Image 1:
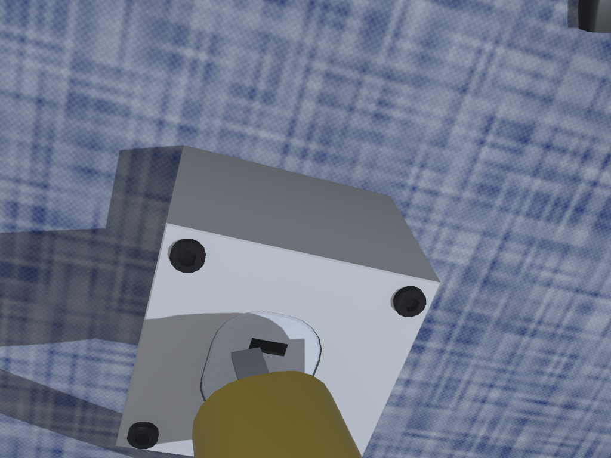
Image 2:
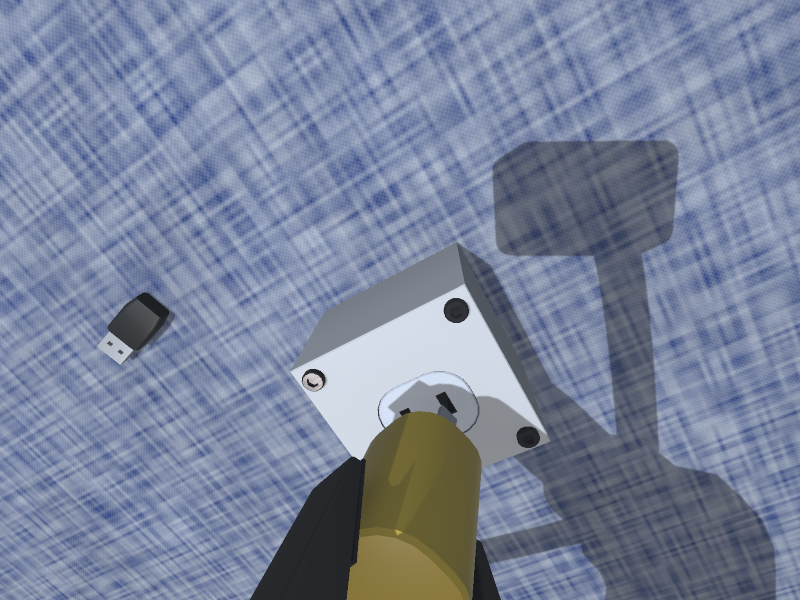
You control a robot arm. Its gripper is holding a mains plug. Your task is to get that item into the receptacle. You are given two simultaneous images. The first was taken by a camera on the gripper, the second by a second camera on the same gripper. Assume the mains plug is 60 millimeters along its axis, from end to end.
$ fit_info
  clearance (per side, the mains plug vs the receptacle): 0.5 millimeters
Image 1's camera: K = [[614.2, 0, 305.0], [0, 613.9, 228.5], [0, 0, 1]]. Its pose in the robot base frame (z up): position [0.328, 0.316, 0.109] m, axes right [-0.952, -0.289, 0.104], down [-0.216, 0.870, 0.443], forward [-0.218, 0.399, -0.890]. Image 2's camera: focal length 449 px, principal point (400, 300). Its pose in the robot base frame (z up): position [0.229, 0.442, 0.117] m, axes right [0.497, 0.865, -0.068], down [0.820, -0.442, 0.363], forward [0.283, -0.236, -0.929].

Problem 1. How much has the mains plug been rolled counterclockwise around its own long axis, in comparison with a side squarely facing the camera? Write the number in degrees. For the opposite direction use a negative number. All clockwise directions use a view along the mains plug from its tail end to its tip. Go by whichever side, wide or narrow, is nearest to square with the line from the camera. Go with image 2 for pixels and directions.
-32

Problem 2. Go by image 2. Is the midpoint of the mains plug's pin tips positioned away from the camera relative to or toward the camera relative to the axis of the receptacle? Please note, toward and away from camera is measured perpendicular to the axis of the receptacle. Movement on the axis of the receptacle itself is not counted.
away

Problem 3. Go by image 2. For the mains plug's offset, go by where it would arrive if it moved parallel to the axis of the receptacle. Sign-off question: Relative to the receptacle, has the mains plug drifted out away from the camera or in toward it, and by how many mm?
Out away from the camera, 2.8 mm

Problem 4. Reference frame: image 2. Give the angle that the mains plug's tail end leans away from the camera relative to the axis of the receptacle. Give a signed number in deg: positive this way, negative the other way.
-5

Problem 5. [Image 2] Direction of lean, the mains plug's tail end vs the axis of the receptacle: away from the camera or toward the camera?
toward

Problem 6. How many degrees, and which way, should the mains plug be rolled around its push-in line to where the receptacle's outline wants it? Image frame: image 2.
17° clockwise.

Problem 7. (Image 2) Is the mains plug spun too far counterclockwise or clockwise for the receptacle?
Counterclockwise

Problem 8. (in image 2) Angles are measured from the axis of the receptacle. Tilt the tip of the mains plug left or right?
Left

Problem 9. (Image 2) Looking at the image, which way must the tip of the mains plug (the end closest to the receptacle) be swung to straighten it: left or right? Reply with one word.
left
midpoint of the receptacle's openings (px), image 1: (260, 369)
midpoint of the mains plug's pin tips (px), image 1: (246, 375)
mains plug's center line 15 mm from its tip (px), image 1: (261, 421)
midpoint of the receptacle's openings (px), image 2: (428, 411)
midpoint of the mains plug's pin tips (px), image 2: (433, 424)
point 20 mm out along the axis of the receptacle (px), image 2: (427, 456)
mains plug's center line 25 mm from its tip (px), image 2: (418, 477)
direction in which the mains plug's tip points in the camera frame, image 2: [0.22, -0.27, 0.94]
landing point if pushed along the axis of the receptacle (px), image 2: (433, 419)
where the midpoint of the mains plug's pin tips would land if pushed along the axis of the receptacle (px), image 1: (246, 367)

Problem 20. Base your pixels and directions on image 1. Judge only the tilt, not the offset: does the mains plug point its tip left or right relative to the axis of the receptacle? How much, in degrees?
10° left

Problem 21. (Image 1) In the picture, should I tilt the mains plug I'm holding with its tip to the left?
No
